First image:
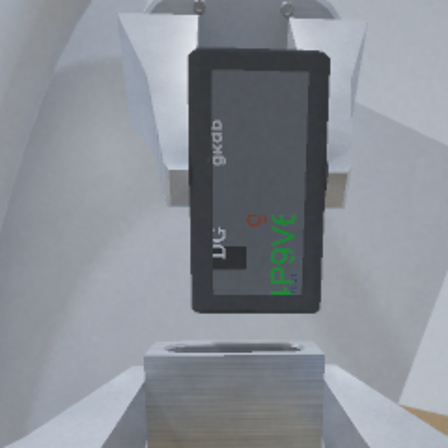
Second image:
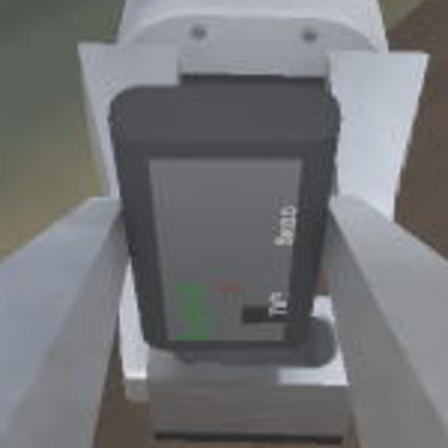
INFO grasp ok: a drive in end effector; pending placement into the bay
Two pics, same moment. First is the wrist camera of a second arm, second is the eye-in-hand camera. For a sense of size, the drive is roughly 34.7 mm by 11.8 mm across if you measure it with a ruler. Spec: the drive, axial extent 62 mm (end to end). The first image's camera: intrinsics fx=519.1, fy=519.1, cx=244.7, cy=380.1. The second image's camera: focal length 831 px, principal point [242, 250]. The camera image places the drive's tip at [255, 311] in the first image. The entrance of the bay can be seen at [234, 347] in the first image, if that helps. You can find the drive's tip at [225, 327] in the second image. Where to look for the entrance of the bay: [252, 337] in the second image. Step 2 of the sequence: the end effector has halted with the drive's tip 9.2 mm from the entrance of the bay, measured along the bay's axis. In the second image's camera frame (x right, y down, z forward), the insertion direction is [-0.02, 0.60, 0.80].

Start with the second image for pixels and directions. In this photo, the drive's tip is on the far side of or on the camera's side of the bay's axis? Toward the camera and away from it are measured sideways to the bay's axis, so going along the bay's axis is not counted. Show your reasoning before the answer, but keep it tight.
The second image: tip at [225, 327], bay at [252, 337]
The first image: tip at [255, 311], bay at [234, 347]
Let g be the gap along the axis, d the offset away from the second image's camera, and s the offset to the right in the second image
s ≈ -5.8 mm
In the second image it looks 1.6 mm out along the axis: 0.52 g + 0.86 d + 0.03 s = 1.6
In the first image it looks 9.6 mm out along the axis: 0.99 g - 0.17 d = 9.6
Solving: g = 9.1 mm, d = -3.4 mm
Answer: camera's side
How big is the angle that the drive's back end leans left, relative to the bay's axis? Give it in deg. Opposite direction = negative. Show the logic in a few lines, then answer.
Tip at [225, 327]
50 mm back along its center line: [225, 163]
If it were straight, that would be at [228, 163]
The difference has a component of 3.0 px left
At about 6.24 px/mm, that's 3.0 / 6.24 = 0.5 mm
Its back end leans asin(0.5 / 50) = 1° that way, so its tip points right
Answer: 1
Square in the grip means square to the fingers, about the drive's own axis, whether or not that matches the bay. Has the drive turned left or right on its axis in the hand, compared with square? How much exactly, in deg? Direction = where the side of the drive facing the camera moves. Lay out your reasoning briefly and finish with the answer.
Across its tip, its midline runs from [146, 328] to [304, 327]
Square in the fingers, that would run from [146, 328] to [304, 327]
So it's rolled about 0°
Answer: 0 degrees
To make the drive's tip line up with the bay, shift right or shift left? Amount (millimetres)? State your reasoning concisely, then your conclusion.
Tip at [225, 327], bay at [252, 337]
Gap along the axis ≈ 9.2 mm
Pushed straight in, it lands at [225, 350]
Its miss has a component of 26.6 px left
Scale that way ≈ 4.58 px/mm
Offset = 26.6 / 4.58 = 5.8 mm
Answer: right, 5.8 mm
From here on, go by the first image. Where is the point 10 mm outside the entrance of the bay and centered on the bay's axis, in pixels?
[234, 310]
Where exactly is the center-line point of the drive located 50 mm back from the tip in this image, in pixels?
[258, 110]
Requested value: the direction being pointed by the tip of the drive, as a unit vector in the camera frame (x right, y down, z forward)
[-0.01, 0.97, 0.23]
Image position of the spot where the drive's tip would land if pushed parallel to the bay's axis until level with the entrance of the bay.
[255, 345]
